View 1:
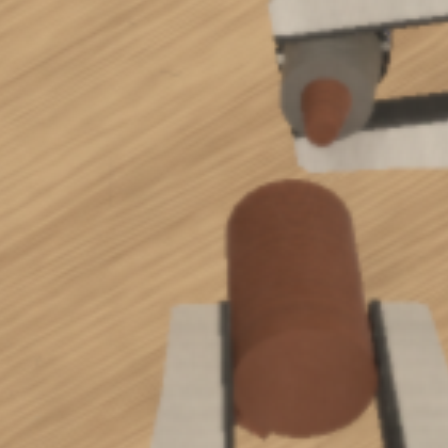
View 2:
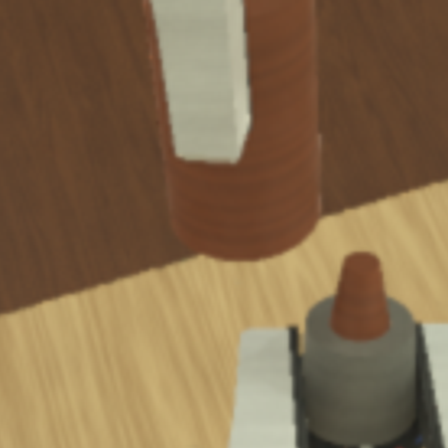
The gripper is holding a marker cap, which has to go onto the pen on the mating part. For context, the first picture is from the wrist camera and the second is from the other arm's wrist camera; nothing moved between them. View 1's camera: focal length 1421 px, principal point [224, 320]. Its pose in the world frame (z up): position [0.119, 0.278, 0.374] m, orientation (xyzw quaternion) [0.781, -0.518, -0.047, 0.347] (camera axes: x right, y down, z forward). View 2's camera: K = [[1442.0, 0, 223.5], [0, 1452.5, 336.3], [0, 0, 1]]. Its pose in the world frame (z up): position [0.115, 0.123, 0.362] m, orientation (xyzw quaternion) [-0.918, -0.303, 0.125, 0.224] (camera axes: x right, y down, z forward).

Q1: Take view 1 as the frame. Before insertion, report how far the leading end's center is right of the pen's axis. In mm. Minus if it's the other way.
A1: -2.1
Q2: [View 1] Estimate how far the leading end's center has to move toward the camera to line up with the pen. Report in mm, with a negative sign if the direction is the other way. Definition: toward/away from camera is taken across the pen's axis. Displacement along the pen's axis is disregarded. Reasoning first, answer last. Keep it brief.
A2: View 1: leading end at [289, 231], pen at [321, 133]
View 2: leading end at [245, 212], pen at [361, 261]
Let g be the gap along the axis, d the offset away from view 1's camera, and s the offset to the right in view 1
s ≈ -2.1 mm
In view 1 it looks 12.7 mm out along the axis: 0.52 g + 0.86 d + 0.01 s = 12.7
In view 2 it looks 4.8 mm out along the axis: 0.83 g + 0.1 d - 0.55 s = 4.8
Solving: g = 2.8 mm, d = 13.1 mm
=> 13.1
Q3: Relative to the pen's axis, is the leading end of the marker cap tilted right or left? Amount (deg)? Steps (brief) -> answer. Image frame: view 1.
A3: Leading end at [289, 231]
20 mm back along its center line: [299, 332]
If it were straight, that would be at [273, 330]
The difference has a component of 26.3 px right
At about 8.71 px/mm, that's 26.3 / 8.71 = 3.0 mm
Its tail end leans asin(3.0 / 20) = 9° that way, so its leading end points left
=> 9 deg left
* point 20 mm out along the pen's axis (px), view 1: [307, 226]
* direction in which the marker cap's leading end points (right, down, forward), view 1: [-0.02, -0.63, 0.77]
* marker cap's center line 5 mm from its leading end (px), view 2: [242, 176]
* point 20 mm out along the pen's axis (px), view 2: [367, 88]
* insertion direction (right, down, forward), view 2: [0.03, 0.80, 0.60]
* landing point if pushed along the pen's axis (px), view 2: [246, 235]
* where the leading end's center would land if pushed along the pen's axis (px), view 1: [291, 218]
